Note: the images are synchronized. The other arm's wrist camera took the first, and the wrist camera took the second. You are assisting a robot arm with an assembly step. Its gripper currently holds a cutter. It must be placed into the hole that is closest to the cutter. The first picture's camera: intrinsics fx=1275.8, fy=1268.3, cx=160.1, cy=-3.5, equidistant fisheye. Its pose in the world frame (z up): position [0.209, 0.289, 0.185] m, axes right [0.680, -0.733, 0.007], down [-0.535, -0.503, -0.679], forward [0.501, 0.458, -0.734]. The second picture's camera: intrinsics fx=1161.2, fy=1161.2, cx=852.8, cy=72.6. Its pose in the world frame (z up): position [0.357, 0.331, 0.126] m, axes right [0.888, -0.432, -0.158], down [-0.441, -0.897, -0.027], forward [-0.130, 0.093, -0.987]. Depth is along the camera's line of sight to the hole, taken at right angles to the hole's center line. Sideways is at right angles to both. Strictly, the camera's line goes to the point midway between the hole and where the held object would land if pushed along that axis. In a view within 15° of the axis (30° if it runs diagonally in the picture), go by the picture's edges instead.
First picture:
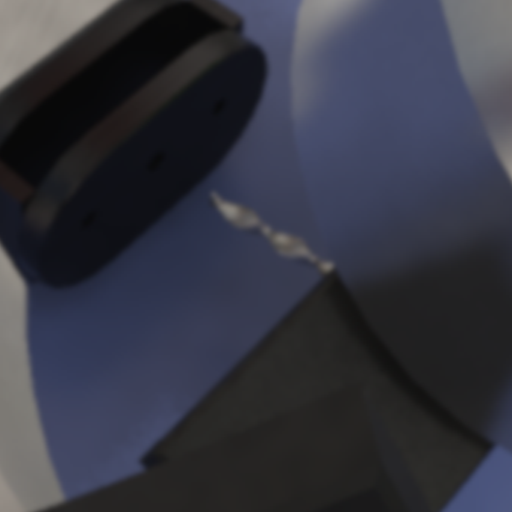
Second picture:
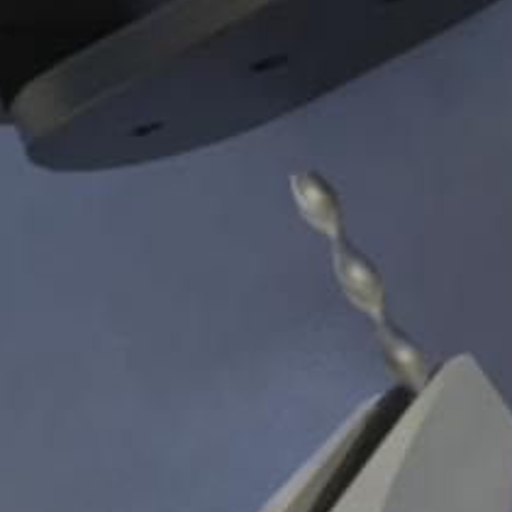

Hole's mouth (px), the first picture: (156, 161)
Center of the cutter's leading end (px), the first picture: (212, 199)
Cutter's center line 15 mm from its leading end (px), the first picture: (295, 250)
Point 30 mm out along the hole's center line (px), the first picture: (307, 274)
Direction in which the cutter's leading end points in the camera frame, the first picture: [-0.80, -0.44, 0.41]
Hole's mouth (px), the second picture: (270, 63)
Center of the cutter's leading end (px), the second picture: (303, 175)
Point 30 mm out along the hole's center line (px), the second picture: (392, 347)
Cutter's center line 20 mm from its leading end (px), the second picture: (403, 360)
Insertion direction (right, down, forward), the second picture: [-0.43, -0.90, 0.09]
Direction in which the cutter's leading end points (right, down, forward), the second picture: [-0.52, -0.85, 0.11]
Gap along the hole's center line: 1.17 cm
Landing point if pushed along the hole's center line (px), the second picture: (255, 63)
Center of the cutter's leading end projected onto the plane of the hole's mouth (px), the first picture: (154, 156)
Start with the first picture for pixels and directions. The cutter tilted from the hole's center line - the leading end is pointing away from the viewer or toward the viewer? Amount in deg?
Toward, 2 degrees
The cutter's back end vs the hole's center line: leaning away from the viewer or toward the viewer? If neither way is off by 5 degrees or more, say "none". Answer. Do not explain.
none
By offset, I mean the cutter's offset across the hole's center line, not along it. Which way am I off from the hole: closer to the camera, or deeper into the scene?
Closer to the camera.
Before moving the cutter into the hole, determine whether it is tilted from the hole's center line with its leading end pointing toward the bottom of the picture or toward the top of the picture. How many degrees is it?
Down, 5 degrees
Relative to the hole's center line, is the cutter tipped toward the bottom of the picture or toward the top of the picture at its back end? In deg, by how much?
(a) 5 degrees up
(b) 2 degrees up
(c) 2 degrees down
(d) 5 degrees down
a
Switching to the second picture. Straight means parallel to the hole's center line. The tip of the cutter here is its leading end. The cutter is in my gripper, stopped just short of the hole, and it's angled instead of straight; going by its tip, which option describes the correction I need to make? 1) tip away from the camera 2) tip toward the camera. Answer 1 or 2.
2
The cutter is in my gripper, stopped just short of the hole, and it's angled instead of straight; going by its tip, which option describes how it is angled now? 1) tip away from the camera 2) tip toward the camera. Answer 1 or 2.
1
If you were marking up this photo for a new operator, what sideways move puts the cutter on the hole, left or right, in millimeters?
Right, 1.2 mm
